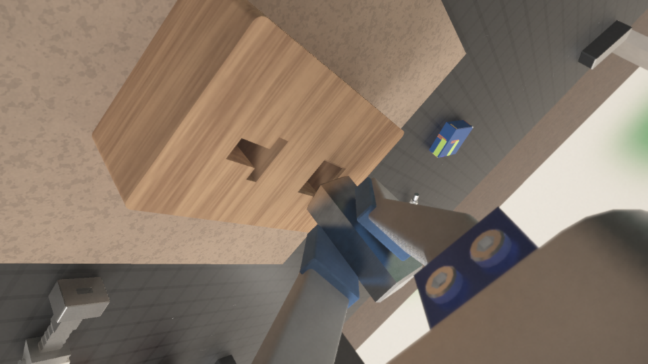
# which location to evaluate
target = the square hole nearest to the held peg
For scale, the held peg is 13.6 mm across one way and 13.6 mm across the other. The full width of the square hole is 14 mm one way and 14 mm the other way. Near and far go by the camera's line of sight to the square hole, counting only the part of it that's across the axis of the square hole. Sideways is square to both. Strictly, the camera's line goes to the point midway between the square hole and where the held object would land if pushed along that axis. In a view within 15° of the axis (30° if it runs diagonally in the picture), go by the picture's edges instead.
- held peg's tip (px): (326, 190)
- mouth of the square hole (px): (322, 180)
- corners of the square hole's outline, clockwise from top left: (324, 161), (343, 169), (320, 196), (300, 190)
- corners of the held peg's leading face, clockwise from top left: (320, 184), (344, 176), (331, 196), (307, 205)
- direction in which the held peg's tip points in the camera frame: [-0.57, -0.73, 0.37]
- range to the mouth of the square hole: 14.4 cm
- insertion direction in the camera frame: [-0.58, -0.65, 0.50]
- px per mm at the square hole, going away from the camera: 1.4
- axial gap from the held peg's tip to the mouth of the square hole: 5.2 mm
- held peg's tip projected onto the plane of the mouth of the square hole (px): (317, 181)
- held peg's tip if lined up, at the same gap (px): (331, 189)
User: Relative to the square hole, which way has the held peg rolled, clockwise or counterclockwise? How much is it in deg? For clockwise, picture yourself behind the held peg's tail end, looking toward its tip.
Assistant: 29 deg counterclockwise
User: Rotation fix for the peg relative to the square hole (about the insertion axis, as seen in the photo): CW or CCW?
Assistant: CW
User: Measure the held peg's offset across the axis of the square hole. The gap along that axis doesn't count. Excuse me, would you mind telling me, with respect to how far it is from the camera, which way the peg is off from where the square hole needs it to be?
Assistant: Too near the camera
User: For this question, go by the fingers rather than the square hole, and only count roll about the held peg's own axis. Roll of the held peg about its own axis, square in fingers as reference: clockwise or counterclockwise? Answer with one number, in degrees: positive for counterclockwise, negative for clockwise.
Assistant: 29
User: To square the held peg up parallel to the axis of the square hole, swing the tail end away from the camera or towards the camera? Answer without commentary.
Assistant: towards
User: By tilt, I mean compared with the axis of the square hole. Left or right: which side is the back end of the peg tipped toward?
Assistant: Left
